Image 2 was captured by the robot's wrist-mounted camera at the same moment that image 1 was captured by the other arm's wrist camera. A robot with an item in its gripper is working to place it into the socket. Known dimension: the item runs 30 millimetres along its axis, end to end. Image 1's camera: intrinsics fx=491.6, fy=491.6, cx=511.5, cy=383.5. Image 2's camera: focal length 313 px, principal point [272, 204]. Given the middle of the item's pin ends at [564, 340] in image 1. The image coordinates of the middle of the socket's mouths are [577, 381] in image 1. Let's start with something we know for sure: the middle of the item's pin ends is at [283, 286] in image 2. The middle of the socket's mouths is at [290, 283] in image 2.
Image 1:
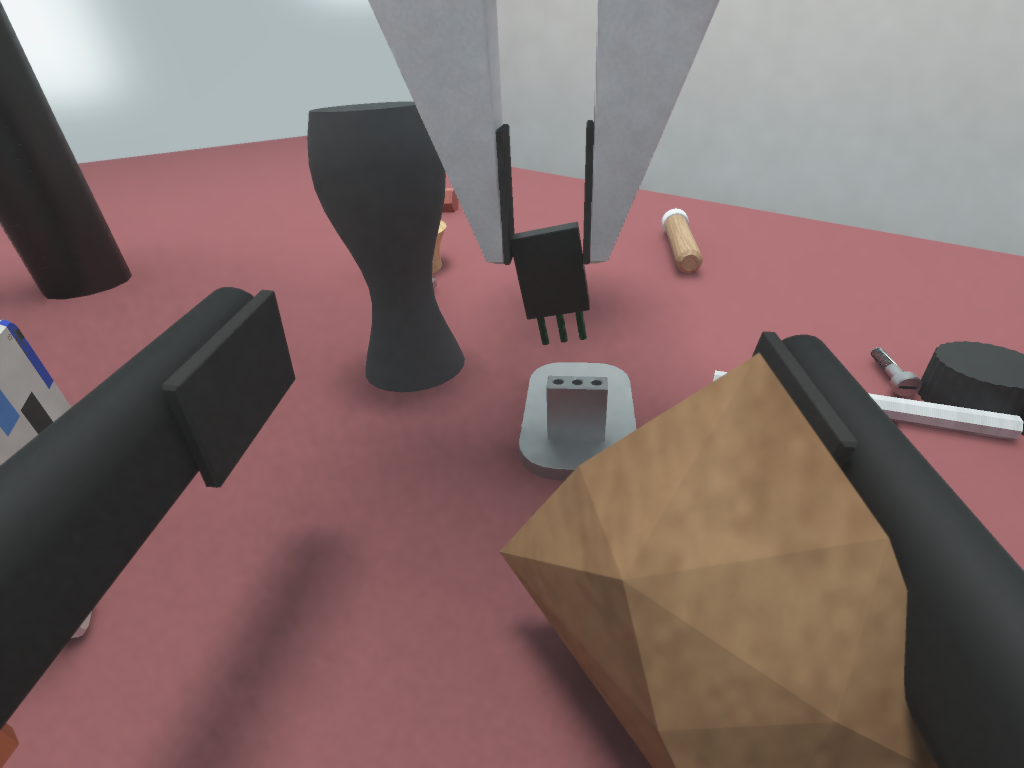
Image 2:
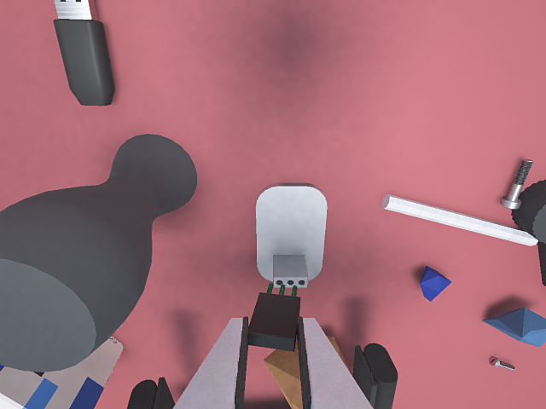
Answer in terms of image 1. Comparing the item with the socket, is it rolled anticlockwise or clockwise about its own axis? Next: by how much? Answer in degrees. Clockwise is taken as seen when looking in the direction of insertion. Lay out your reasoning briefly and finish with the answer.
Across its leading end, its midline runs from [542, 343] to [586, 337]
Matched to the socket, that would run from [542, 343] to [586, 337]
So it's rolled about 0°
Answer: 0 degrees
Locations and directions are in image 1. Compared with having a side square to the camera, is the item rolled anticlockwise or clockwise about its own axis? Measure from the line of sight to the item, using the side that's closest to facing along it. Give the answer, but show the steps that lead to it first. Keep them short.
Across its leading end, its midline runs from [542, 343] to [586, 337]
Square to the camera, that would run from [542, 345] to [586, 336]
So it's rolled about 7° clockwise
Answer: clockwise
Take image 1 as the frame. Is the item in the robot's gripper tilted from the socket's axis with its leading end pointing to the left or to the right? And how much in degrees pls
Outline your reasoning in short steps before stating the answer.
Leading end at [564, 340]
20 mm back along its center line: [551, 269]
If it were straight, that would be at [564, 269]
The difference has a component of 13.8 px to the left
At about 4.04 px/mm, that's 13.8 / 4.04 = 3.4 mm
Its rear end leans asin(3.4 / 20) = 10° that way, so its leading end points to the right
Answer: right, 10 degrees
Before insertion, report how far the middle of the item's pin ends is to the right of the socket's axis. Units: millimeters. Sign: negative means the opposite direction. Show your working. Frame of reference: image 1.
Leading end at [564, 340], socket at [577, 381]
Gap along the axis ≈ 9.0 mm
Pushed straight in, it lands at [564, 369]
Its miss has a component of 13.3 px to the left
Scale that way ≈ 3.68 px/mm
Offset = 13.3 / 3.68 = 3.6 mm
Answer: -3.6
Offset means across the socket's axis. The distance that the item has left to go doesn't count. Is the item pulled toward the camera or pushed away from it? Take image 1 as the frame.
pushed
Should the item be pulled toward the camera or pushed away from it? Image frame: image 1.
pulled
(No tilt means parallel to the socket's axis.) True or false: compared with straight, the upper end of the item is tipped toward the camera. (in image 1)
False
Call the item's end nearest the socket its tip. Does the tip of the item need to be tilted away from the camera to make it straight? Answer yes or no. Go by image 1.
yes
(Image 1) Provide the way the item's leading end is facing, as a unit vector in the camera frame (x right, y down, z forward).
[0.22, 0.85, 0.49]
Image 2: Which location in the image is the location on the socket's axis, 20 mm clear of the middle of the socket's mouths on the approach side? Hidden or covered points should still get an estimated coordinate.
[293, 316]
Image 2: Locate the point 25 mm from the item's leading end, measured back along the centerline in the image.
[273, 331]
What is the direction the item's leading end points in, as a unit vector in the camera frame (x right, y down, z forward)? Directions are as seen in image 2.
[0.17, -0.40, 0.90]
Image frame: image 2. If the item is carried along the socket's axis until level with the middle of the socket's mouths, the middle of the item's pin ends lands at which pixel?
[282, 272]
